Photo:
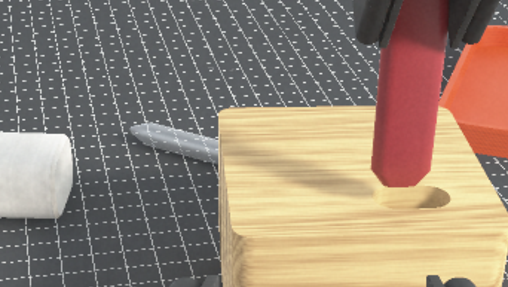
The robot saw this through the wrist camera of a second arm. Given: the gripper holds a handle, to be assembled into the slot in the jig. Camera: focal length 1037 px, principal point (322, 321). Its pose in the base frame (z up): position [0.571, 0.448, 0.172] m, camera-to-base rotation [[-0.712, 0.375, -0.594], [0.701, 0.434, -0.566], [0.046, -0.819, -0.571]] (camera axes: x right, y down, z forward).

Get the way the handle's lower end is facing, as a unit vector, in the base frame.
[-0.01, -0.02, -1.00]

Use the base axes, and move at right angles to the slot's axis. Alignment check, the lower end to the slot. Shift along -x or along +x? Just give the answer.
-x

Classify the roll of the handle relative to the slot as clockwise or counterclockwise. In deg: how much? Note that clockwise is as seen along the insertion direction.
0°

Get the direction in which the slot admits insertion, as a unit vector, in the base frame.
[0.00, 0.00, -1.00]

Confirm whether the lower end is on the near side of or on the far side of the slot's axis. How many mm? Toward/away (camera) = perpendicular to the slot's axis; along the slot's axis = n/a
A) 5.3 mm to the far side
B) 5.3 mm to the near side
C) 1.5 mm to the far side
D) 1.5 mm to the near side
B

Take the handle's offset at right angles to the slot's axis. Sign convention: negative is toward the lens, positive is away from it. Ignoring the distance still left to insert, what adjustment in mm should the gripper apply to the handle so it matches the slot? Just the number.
5.3

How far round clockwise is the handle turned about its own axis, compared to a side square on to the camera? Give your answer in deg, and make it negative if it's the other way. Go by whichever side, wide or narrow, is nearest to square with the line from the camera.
-14

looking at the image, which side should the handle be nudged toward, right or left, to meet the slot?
right

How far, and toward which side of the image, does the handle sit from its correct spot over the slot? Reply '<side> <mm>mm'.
left 3.4mm

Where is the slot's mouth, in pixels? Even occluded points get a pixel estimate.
(411, 196)

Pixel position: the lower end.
(399, 183)

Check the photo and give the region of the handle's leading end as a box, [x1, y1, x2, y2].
[381, 178, 416, 187]

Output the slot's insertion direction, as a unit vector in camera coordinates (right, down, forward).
[-0.05, 0.82, 0.57]

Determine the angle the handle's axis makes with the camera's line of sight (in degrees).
62°

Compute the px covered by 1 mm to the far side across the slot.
1.8

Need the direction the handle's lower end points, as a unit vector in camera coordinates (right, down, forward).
[-0.05, 0.81, 0.59]

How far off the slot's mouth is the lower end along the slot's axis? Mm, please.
6.3 mm

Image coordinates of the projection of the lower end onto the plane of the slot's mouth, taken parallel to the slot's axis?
(397, 205)
